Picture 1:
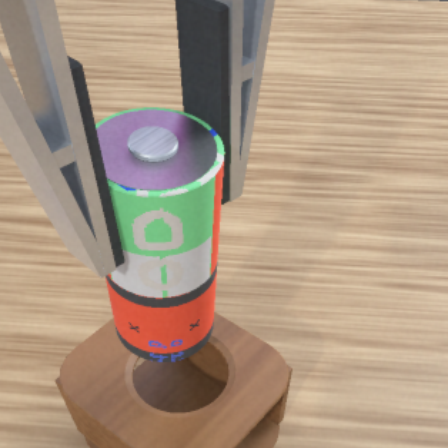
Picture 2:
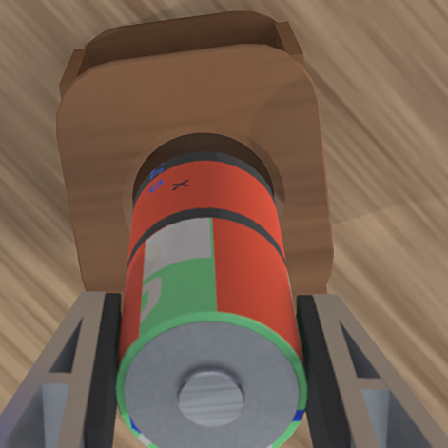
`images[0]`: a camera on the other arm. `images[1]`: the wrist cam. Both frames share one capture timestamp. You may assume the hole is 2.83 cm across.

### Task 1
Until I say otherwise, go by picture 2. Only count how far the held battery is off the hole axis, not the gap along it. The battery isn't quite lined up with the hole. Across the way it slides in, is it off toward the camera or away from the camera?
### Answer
toward
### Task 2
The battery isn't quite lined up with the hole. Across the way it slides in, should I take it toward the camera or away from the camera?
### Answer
away
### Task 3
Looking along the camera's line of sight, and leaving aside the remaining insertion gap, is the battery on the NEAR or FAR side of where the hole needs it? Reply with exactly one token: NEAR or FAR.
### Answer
NEAR
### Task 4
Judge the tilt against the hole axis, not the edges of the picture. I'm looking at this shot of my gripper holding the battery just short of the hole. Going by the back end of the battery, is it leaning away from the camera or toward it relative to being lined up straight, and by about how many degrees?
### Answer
Away from the camera, 5.1°
